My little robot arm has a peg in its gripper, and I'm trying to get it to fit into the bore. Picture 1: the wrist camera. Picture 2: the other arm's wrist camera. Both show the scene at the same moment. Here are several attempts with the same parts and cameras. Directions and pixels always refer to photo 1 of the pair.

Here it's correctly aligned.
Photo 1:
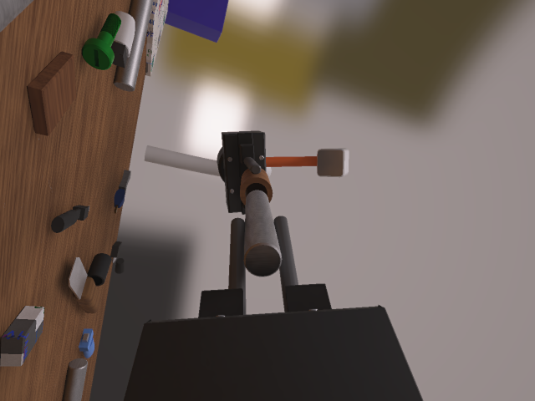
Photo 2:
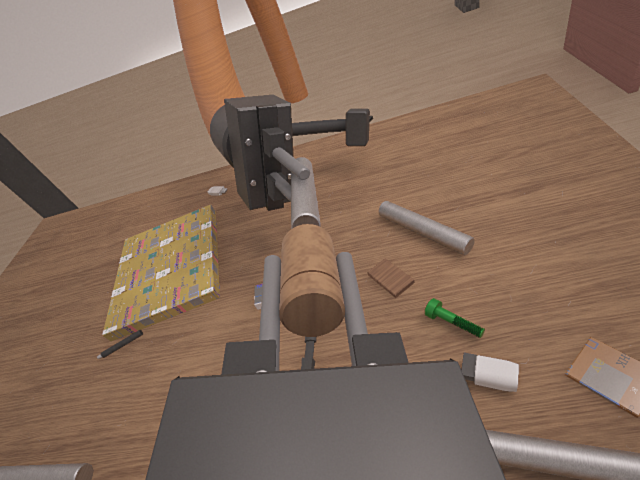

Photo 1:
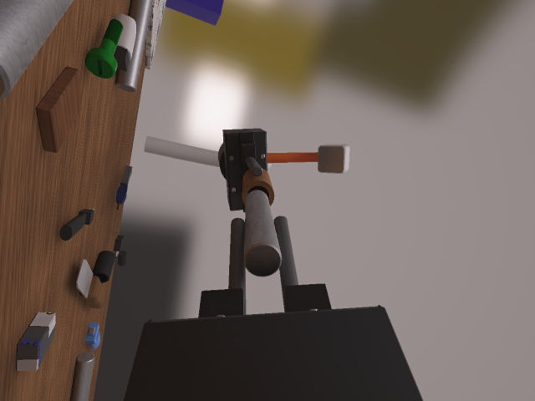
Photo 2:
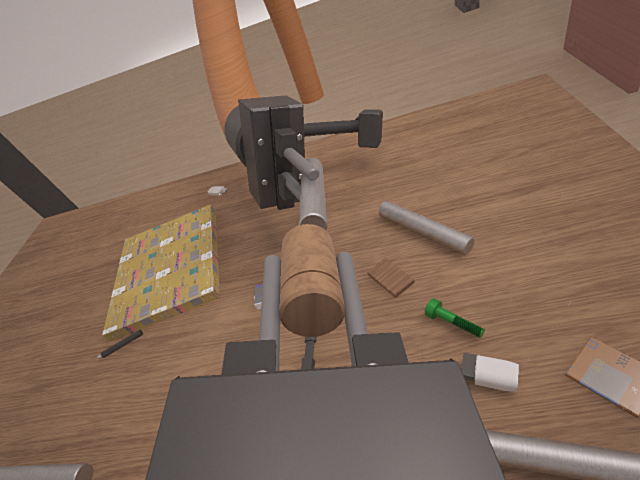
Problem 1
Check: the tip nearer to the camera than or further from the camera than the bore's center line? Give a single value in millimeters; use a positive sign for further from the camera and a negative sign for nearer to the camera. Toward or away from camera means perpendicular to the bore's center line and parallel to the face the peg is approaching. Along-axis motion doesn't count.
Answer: -4.2
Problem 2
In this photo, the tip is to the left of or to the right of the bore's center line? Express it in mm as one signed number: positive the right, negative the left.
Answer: -1.3
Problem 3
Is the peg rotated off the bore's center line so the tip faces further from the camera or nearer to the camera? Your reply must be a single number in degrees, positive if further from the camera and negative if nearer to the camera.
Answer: 3

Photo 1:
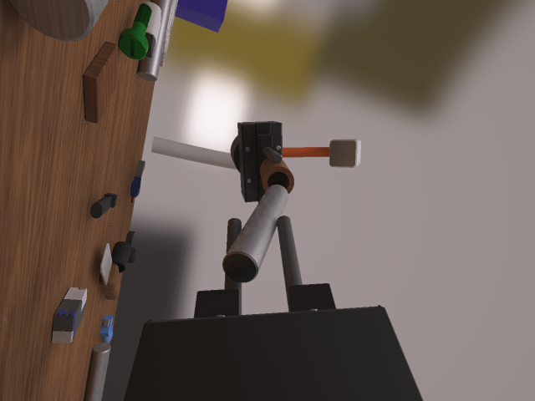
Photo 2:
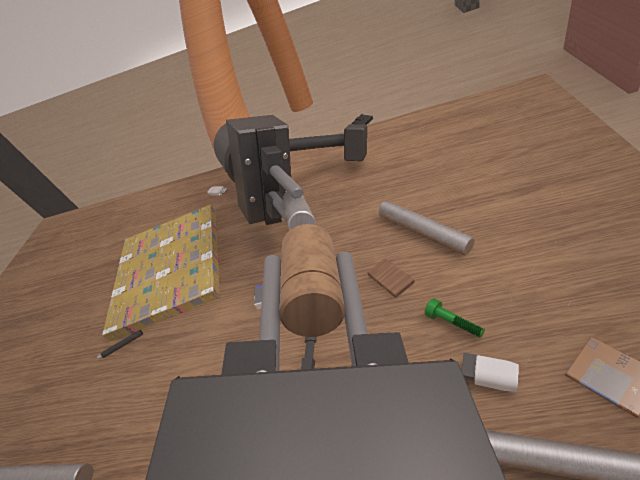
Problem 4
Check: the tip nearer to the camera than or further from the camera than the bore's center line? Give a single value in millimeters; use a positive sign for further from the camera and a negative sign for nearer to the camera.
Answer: 0.7
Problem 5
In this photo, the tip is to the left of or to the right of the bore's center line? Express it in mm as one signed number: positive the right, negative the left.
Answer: -4.3

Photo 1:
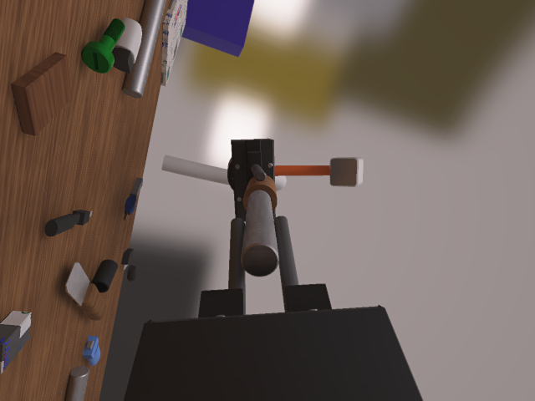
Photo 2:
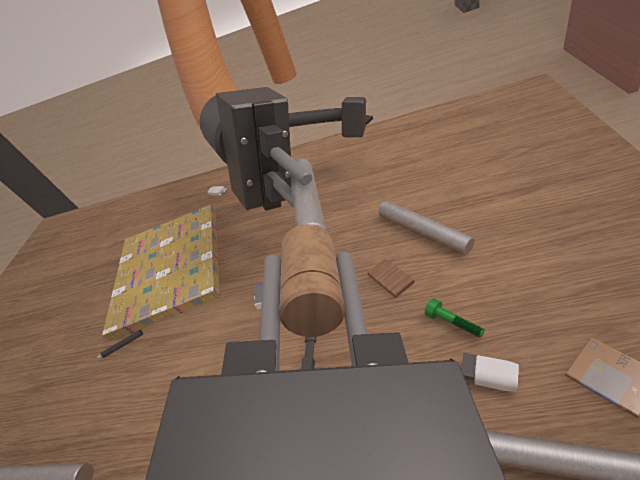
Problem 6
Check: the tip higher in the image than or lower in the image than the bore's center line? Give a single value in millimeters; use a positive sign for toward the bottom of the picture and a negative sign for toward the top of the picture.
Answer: -2.8
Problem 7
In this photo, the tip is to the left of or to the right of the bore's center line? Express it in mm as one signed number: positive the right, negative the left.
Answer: -0.1
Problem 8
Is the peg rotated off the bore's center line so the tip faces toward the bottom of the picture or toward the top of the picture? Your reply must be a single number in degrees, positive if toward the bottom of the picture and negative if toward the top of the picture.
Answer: -2

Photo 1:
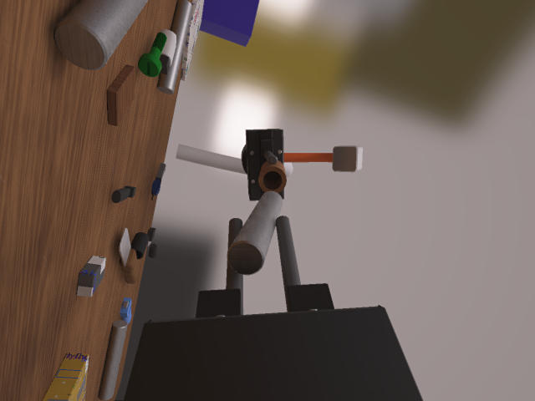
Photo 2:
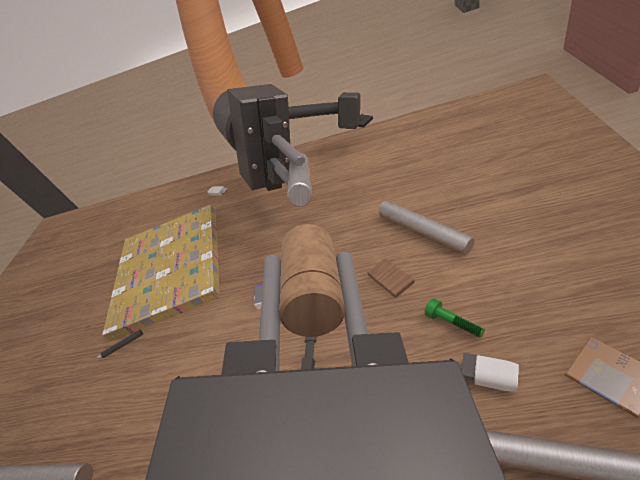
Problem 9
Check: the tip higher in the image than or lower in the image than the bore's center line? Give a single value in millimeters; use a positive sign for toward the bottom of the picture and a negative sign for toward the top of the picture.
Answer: 2.6
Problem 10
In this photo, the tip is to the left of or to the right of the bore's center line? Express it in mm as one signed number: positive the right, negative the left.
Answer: -0.1
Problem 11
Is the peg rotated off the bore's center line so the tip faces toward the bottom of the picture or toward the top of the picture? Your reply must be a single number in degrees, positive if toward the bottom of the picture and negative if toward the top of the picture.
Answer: 1

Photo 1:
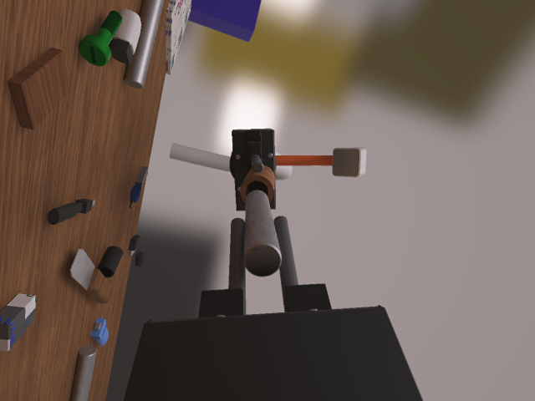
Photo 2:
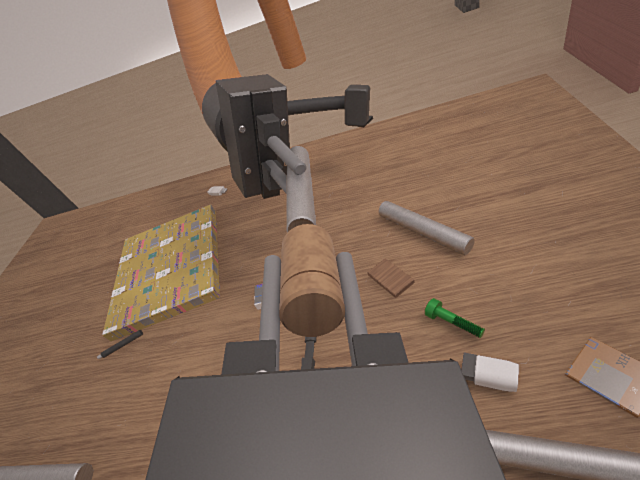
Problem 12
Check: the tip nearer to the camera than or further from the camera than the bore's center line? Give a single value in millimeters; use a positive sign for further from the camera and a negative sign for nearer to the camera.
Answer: 2.1
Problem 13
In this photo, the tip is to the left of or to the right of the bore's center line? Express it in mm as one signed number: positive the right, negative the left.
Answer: 1.9
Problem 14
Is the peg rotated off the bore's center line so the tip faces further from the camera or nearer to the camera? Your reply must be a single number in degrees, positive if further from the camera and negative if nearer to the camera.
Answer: 2
